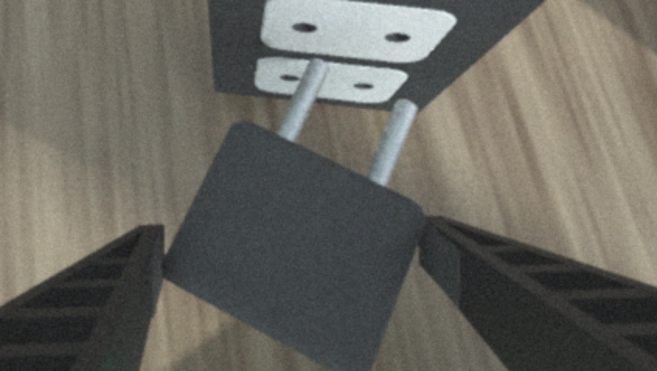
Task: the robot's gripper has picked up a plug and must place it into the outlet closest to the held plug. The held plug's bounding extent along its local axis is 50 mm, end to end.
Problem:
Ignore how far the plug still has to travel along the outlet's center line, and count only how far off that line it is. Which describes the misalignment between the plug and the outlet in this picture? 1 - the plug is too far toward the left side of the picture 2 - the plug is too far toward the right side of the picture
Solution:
2
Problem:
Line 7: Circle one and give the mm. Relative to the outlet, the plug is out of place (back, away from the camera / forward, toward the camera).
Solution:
Back, away from the camera, 2.3 mm
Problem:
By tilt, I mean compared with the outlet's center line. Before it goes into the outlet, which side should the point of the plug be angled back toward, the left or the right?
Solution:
It should be angled back toward the left.
